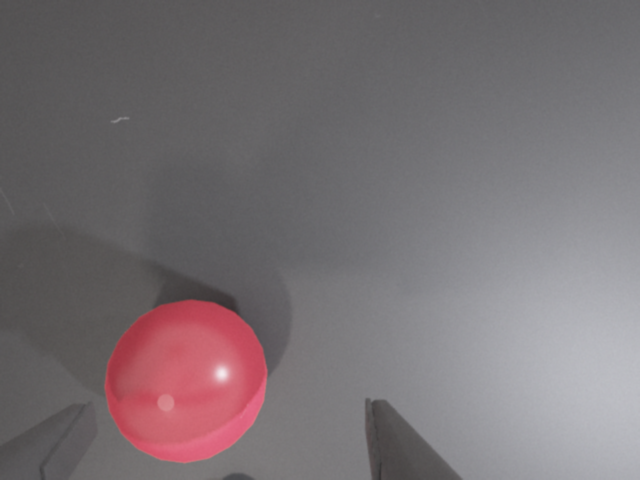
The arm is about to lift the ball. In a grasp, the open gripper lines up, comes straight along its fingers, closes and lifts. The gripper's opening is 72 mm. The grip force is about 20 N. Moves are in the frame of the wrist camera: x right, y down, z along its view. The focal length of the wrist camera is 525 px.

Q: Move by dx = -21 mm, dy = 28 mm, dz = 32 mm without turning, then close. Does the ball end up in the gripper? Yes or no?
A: No

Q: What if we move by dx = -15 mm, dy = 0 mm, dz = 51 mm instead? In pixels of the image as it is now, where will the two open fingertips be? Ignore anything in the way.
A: [114, 370] and [312, 367]
